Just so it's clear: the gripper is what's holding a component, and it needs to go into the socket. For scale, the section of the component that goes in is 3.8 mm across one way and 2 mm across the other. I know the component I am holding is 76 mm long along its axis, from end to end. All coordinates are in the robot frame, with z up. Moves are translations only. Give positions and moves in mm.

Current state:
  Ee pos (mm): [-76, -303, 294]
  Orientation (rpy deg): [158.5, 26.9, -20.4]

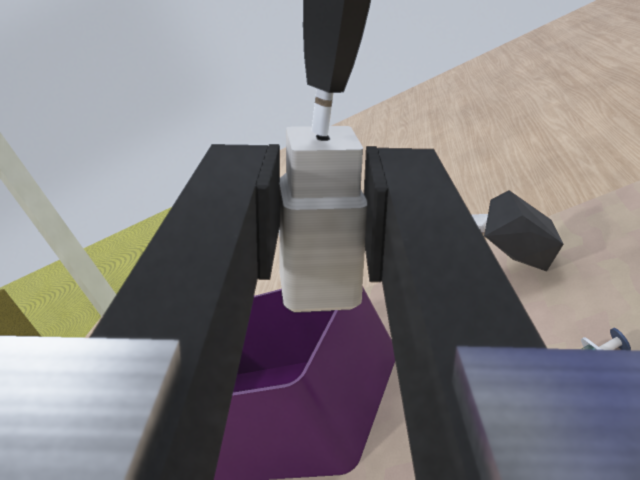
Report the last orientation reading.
[158.5, 26.9, -20.4]
